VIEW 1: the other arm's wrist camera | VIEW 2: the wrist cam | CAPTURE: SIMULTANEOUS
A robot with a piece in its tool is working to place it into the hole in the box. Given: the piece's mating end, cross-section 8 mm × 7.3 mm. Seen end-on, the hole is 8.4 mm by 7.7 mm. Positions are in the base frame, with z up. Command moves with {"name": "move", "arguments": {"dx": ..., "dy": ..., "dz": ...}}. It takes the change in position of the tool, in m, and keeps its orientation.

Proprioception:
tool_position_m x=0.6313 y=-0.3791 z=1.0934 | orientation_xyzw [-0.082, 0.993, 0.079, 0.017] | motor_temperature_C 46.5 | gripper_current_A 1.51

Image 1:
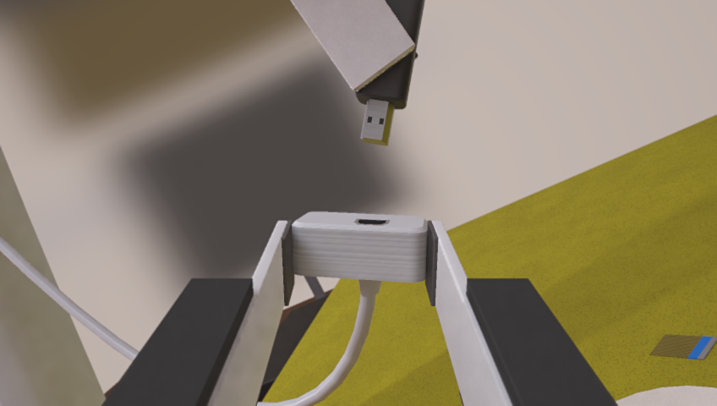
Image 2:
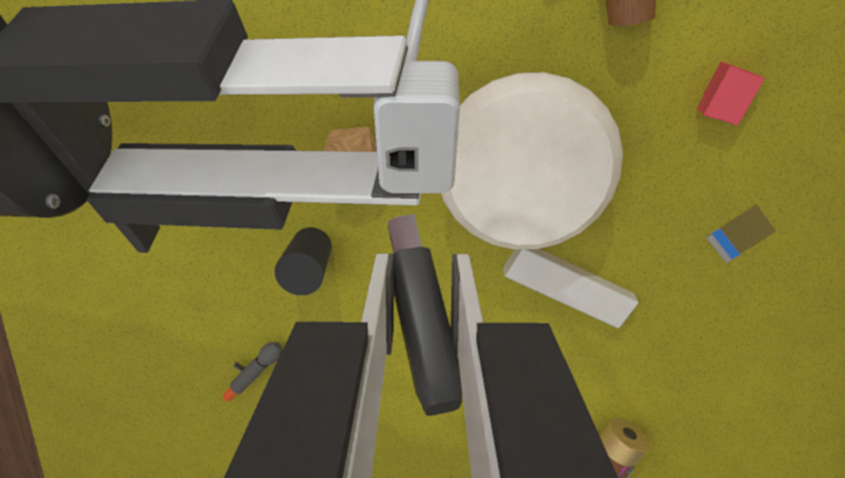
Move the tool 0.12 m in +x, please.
{"name": "move", "arguments": {"dx": 0.1200, "dy": 0.0000, "dz": 0.0000}}
